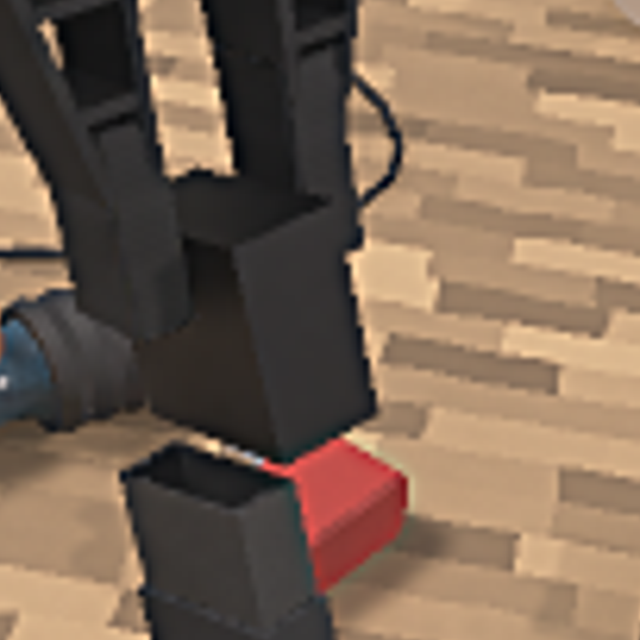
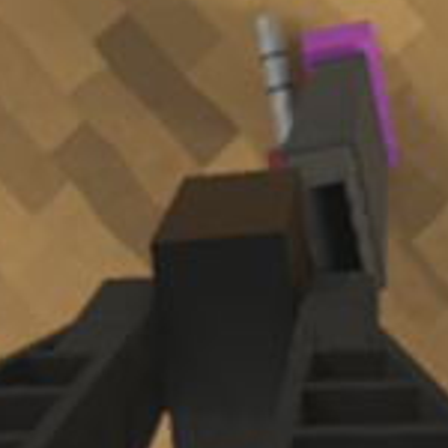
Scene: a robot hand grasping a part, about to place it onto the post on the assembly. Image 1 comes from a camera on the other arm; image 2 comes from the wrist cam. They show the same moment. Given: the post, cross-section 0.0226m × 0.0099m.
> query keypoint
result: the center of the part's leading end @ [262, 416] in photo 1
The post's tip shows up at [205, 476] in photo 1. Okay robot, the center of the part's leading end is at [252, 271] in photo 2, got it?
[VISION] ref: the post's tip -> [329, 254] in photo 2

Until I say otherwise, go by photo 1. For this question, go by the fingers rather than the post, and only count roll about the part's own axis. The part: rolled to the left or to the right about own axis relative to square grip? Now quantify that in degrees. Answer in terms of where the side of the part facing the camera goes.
right, 4.0°
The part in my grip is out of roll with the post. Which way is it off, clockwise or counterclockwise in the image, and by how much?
Clockwise, by 6.4°.
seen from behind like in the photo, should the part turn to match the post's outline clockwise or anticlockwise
anticlockwise
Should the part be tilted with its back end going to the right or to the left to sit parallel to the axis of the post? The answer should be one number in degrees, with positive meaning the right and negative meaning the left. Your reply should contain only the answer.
1.3
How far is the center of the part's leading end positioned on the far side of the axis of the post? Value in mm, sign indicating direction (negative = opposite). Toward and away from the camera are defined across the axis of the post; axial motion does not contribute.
6
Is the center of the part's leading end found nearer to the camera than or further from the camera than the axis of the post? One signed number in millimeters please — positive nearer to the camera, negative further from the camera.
-6
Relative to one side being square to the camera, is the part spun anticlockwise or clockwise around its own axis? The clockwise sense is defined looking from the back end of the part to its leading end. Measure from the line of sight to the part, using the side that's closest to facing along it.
anticlockwise
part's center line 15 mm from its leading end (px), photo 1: [237, 309]
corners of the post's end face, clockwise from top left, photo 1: [118, 473], [174, 439], [295, 479], [238, 516]
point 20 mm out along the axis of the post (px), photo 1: [173, 333]
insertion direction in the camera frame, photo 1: [0.16, 0.86, 0.48]
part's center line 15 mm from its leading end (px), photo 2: [241, 311]
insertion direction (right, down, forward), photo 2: [0.00, -0.06, 1.00]
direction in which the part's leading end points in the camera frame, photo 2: [-0.01, -0.09, 1.00]
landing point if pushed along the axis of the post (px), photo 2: [255, 263]
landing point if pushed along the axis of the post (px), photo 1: [267, 441]
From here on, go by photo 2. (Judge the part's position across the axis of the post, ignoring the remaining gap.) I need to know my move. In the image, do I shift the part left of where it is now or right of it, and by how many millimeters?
Right of it, 10 mm
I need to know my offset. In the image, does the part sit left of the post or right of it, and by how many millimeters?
Left of it, 10 mm
